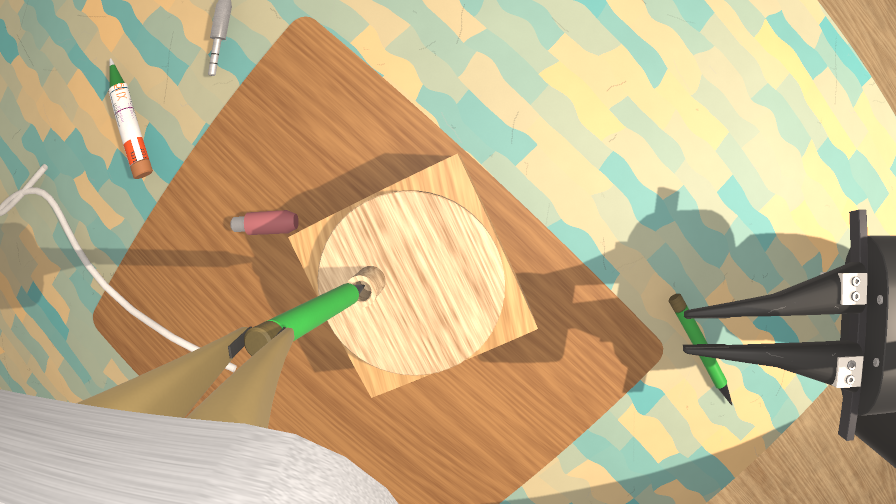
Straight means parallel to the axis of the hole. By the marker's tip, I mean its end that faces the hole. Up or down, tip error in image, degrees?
Down 3°
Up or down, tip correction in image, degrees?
Up 3°
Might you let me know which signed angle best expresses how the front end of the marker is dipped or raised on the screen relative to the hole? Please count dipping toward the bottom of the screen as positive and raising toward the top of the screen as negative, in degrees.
+3°
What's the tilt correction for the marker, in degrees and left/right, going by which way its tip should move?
5° left
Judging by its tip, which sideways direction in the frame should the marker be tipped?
Left
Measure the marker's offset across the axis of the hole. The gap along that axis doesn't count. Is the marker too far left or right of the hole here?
right
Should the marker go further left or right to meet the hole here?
left
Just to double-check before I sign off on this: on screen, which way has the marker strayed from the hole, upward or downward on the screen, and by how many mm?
Upward, 3.8 mm
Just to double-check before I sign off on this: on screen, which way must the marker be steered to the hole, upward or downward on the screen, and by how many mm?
Downward, 3.8 mm
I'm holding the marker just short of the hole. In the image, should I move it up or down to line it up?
down
